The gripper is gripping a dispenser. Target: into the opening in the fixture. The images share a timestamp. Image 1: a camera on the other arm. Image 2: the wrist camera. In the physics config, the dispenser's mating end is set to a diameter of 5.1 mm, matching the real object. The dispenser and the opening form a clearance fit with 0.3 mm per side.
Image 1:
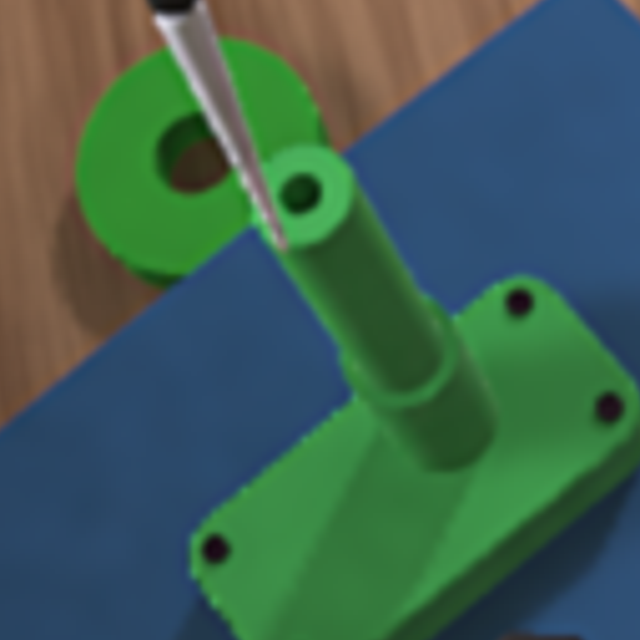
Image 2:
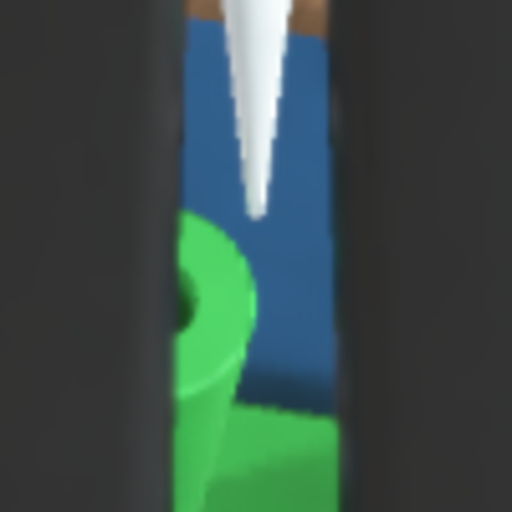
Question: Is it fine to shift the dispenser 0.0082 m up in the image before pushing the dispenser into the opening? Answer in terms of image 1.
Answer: Not yet. Swing the dispenser's rear end 2.9° left and 4.5° down in the image, pivoting on its leading end. Then make that move, and push it straight in.

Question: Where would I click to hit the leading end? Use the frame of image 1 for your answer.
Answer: (284, 247)

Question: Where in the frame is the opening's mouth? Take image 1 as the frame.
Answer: (300, 193)

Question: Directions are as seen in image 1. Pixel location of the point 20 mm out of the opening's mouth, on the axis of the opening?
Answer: (256, 122)

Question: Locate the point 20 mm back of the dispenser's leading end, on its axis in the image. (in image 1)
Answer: (248, 165)

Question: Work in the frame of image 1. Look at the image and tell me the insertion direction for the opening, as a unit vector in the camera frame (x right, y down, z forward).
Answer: [0.03, 0.36, 0.93]

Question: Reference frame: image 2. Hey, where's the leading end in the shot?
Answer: (255, 211)

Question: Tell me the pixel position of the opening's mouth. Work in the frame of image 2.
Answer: (155, 299)

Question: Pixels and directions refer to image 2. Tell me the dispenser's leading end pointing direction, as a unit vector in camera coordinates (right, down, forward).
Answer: [0.00, 0.46, 0.89]

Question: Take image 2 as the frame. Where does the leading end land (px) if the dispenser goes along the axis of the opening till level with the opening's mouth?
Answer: (251, 227)

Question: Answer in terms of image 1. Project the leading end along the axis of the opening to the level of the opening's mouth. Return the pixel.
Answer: (291, 257)

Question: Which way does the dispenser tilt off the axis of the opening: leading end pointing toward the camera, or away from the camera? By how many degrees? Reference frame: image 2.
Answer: 2.0° away
